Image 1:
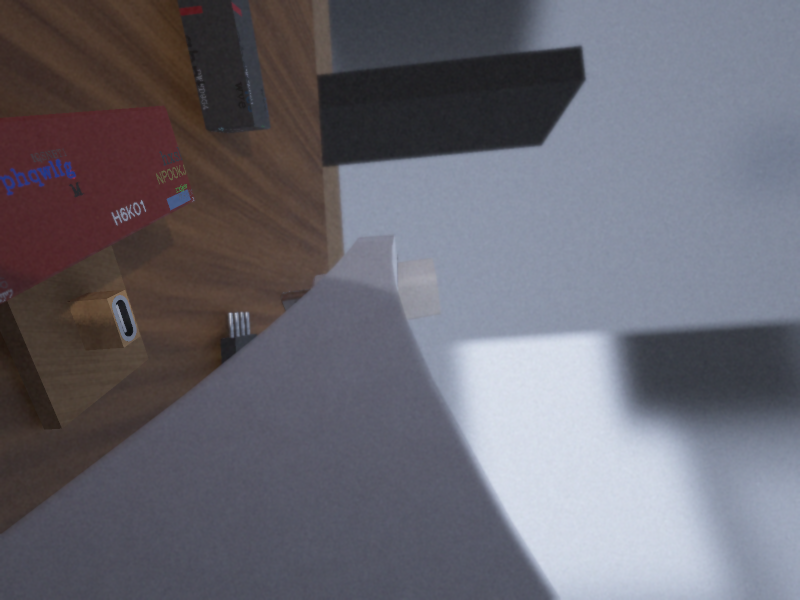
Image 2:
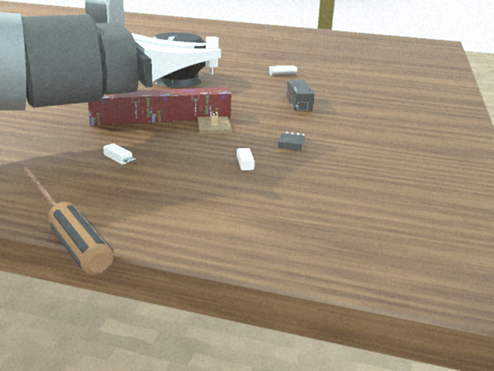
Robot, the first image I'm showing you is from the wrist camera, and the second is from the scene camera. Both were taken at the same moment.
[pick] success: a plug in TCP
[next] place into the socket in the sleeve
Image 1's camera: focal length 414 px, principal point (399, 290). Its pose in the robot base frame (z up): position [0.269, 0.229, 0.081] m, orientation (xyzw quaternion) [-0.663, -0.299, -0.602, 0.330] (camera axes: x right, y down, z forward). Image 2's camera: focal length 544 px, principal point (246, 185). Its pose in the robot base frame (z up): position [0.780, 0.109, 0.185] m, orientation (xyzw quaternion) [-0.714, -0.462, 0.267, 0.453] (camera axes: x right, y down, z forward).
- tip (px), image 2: (211, 74)
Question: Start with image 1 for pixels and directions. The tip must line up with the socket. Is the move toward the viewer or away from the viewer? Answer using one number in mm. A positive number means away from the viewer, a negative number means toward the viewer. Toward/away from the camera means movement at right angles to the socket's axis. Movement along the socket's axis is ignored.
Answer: 3.1
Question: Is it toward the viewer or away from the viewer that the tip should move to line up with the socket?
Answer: away
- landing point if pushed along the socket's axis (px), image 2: (210, 113)
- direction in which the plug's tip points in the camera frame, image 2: [-0.06, 0.92, 0.38]
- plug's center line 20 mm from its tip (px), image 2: (211, 51)
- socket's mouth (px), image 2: (214, 114)
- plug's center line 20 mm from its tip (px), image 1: (378, 295)
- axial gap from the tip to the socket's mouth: 38.6 mm
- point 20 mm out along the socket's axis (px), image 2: (214, 93)
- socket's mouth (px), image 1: (124, 318)
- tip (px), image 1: (286, 309)
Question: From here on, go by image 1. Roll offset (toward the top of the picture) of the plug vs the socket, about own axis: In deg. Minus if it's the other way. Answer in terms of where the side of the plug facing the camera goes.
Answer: -18
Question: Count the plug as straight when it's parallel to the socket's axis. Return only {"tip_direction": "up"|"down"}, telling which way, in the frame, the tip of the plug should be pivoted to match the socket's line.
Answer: {"tip_direction": "up"}
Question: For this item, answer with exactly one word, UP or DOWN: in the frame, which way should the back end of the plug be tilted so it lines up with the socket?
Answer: DOWN
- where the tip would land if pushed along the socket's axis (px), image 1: (114, 322)
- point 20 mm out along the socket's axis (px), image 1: (209, 311)
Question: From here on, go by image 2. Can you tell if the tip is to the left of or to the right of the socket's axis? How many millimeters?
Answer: 3.2 mm left
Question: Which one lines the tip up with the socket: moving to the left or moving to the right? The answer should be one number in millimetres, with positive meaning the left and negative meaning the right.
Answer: -3.2
